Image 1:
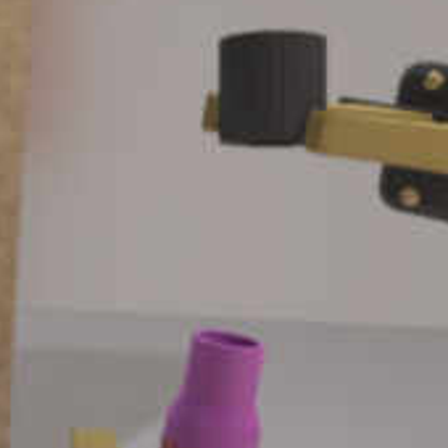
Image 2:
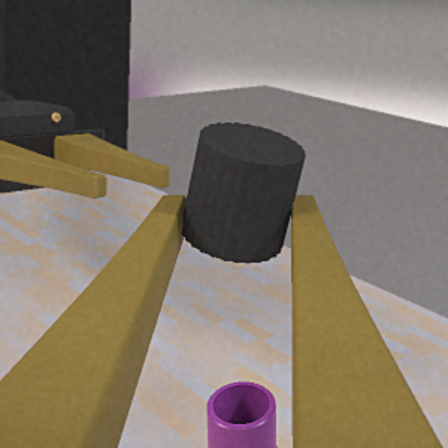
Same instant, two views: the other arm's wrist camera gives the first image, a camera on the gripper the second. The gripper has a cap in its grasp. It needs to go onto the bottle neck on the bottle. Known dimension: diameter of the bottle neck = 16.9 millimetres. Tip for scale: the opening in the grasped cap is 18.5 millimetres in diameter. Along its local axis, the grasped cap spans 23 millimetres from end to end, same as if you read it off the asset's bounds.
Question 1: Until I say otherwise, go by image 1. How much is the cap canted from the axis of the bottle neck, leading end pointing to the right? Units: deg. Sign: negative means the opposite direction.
+10.1
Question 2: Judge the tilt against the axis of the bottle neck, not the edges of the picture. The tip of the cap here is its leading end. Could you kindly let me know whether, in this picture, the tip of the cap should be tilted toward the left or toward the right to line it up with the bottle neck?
The tip should be tilted toward the left.
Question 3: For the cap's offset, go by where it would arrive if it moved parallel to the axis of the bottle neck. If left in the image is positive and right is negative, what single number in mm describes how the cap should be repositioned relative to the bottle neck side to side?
+1.4 mm
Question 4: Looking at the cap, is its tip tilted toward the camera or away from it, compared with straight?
toward
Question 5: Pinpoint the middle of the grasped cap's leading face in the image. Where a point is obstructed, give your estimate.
(272, 142)
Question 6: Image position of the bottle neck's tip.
(229, 339)
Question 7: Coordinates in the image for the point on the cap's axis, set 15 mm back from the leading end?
(272, 75)
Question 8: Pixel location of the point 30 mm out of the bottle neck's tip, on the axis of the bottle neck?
(253, 209)
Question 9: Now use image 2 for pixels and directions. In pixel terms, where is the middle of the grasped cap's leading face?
(232, 235)
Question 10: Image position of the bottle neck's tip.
(241, 403)
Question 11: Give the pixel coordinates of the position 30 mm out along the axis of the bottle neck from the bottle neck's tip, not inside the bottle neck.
(238, 294)
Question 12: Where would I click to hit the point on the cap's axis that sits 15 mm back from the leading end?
(245, 175)
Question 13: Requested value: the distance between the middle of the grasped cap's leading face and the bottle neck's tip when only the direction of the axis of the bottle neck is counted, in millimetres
45.5 mm
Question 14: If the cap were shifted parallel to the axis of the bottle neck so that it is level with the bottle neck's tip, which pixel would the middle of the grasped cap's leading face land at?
(236, 405)
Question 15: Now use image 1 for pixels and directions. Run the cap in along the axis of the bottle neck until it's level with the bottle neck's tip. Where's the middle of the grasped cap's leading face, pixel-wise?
(235, 340)
